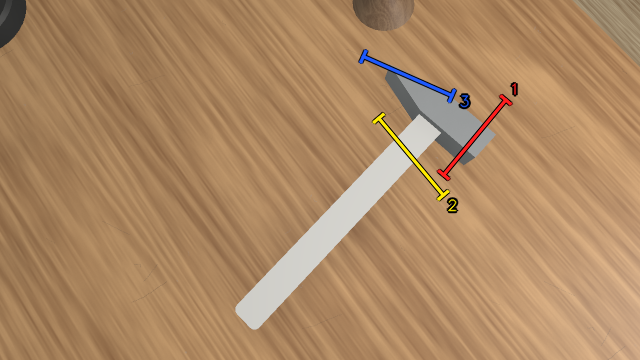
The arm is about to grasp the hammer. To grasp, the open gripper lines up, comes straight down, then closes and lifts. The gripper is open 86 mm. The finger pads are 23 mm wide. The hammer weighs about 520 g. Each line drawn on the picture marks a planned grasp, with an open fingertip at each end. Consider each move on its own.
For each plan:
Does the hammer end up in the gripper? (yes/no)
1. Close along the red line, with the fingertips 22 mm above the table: yes
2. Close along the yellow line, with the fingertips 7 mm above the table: yes
